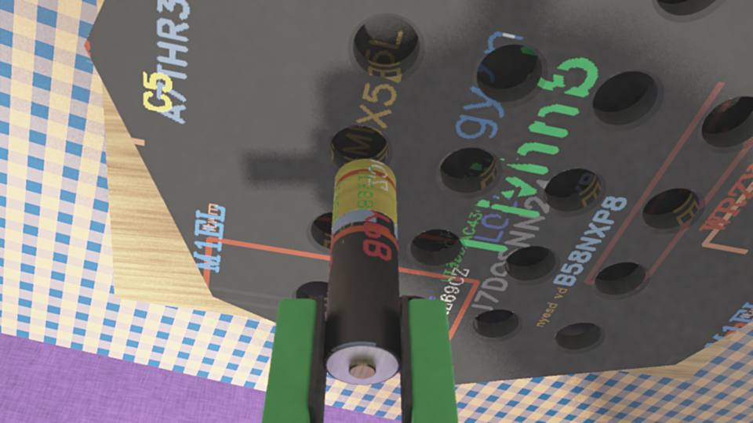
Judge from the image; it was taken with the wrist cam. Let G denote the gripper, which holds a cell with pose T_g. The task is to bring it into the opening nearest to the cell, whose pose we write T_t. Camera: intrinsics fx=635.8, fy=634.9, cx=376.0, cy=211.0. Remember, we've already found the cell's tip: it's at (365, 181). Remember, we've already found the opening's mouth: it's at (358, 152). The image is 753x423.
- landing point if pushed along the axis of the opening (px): (366, 152)
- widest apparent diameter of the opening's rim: 59 px
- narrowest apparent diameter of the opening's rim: 48 px
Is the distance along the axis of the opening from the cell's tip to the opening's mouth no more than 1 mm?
no
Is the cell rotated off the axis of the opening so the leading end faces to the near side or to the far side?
near side
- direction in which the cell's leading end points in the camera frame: [0.00, -0.70, 0.71]
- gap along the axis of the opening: 11.2 mm
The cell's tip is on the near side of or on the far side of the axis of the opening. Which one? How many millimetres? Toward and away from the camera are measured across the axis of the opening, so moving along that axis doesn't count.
0.1 mm to the near side
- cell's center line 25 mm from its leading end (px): (364, 261)
